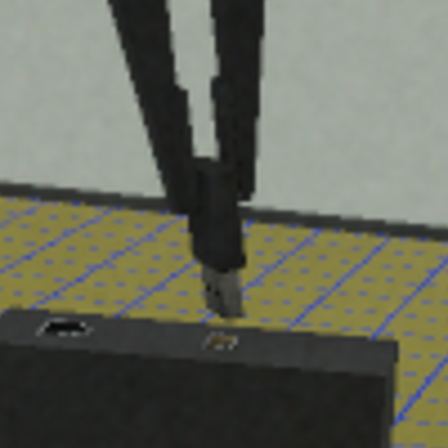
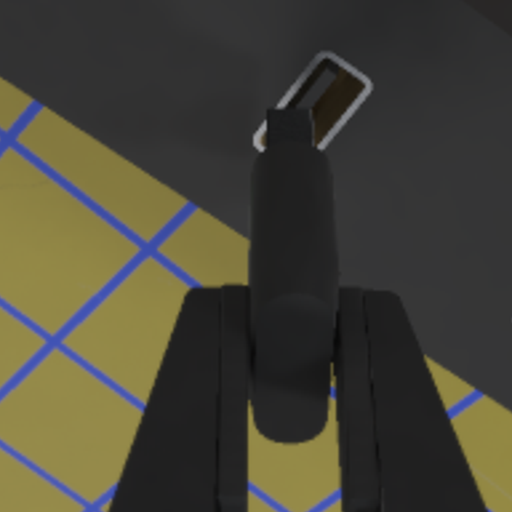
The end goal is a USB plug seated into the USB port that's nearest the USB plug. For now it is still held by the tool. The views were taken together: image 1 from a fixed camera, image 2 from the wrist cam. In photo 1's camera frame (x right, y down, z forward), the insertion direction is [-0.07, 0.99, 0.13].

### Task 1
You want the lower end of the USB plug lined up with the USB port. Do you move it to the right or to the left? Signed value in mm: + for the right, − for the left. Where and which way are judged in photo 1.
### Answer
-0.4

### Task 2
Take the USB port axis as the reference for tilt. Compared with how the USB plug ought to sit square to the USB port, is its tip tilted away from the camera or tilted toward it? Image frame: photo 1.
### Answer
Away from the camera

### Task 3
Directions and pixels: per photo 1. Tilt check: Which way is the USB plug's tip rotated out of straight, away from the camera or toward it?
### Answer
The tip is rotated 6° away from the camera.

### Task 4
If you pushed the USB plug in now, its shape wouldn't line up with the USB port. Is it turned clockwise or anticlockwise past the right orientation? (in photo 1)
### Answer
It's turned anticlockwise past it.

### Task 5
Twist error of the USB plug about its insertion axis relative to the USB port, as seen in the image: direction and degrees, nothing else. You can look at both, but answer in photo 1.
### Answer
counterclockwise 31°

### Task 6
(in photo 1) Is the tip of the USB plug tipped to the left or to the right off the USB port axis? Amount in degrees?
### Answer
right, 9 degrees

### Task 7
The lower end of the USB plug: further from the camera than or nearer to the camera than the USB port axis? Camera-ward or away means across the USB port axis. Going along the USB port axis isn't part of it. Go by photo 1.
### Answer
further

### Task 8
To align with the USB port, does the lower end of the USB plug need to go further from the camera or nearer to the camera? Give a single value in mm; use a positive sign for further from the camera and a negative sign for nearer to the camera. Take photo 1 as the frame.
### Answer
-2.2

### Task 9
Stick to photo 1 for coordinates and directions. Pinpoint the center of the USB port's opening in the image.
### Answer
[221, 341]

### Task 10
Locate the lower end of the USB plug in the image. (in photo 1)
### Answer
[224, 312]

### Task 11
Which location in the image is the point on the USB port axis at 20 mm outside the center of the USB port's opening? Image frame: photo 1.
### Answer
[226, 254]

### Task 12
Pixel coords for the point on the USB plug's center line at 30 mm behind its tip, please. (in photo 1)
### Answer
[210, 184]

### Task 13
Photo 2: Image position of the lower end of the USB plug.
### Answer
[287, 160]

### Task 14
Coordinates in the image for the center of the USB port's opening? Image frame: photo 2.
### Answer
[311, 114]

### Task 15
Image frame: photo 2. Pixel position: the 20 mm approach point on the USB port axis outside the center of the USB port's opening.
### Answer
[274, 222]

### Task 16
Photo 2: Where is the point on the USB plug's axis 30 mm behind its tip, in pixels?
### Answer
[292, 339]

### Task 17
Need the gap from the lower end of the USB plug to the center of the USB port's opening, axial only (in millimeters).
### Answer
6.2 mm

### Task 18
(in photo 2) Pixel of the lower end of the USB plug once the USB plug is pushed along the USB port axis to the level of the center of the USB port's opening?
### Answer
[298, 128]

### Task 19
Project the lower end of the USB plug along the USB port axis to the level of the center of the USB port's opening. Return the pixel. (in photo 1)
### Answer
[223, 339]
